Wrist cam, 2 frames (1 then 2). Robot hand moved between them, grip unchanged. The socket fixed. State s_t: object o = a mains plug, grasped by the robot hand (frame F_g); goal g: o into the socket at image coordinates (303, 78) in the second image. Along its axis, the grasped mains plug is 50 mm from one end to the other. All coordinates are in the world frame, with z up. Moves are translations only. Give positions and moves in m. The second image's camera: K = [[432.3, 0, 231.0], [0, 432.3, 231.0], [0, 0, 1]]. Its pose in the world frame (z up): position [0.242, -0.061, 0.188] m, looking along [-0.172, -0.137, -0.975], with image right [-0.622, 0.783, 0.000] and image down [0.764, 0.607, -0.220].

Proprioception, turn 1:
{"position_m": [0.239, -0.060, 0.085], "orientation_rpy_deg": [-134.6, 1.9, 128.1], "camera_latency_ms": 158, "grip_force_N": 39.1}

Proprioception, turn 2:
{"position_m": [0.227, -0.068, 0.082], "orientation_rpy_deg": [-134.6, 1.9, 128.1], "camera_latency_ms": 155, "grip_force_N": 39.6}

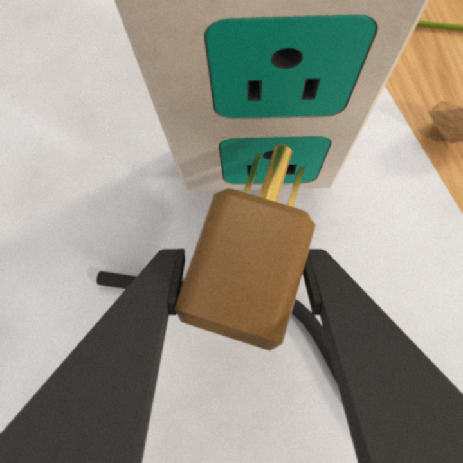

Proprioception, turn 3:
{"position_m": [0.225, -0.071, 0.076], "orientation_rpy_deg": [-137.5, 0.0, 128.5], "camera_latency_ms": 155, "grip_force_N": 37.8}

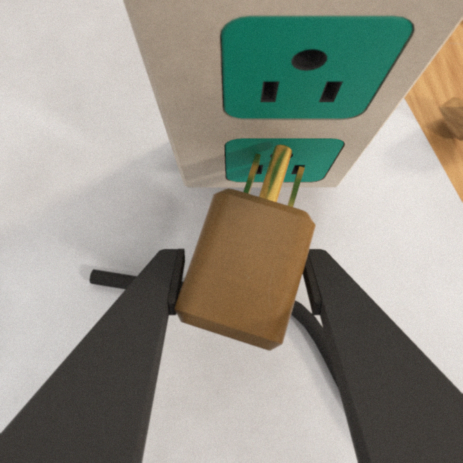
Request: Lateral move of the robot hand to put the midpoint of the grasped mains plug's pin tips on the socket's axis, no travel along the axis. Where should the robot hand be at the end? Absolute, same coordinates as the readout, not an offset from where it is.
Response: [0.225, -0.070, 0.110]
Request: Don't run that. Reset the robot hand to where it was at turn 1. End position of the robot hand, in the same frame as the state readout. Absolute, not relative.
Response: [0.239, -0.060, 0.085]
